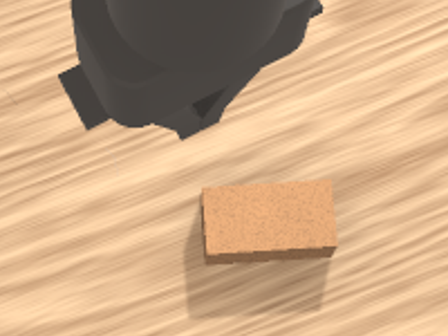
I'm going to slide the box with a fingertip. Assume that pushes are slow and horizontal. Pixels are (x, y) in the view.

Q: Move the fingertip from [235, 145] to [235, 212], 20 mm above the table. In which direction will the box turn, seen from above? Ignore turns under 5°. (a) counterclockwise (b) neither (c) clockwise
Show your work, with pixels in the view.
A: In the view, it goes mostly down.
The center of mass is at [267, 222].
The push's line passes left of the center of mass.
Pushing down, left of the center of mass, turns it counterclockwise.
Answer: a
